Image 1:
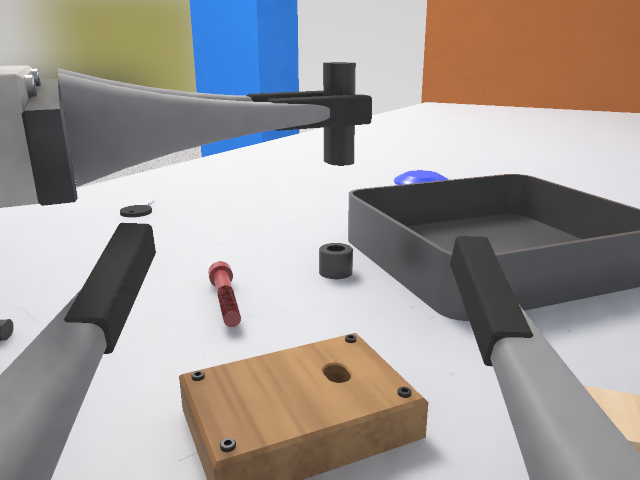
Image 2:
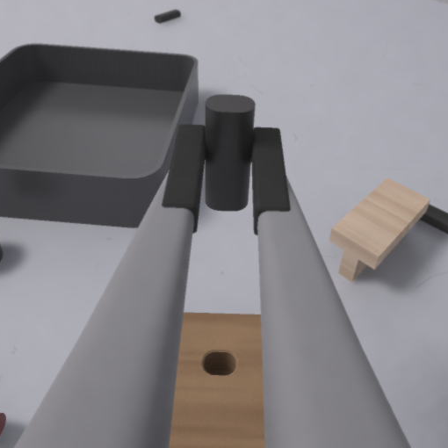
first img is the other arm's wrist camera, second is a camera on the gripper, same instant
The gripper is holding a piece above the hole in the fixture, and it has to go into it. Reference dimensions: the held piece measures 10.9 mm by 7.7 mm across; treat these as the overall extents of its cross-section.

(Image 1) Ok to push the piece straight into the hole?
Yes. It's lined up and straight, so guide it straight in.
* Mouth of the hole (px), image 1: (336, 372)
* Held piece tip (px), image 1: (338, 162)
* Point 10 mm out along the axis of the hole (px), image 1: (337, 346)
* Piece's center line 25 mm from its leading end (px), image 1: (339, 74)
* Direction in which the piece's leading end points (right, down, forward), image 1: [0.01, 0.94, 0.34]
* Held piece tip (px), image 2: (226, 200)
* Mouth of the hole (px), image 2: (219, 362)
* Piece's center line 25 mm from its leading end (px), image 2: (229, 115)
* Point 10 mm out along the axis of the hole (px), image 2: (220, 345)
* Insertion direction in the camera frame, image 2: [-0.05, 0.83, 0.55]
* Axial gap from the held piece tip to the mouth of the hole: 73 mm
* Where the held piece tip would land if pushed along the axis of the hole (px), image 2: (219, 362)
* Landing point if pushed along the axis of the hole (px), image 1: (336, 372)
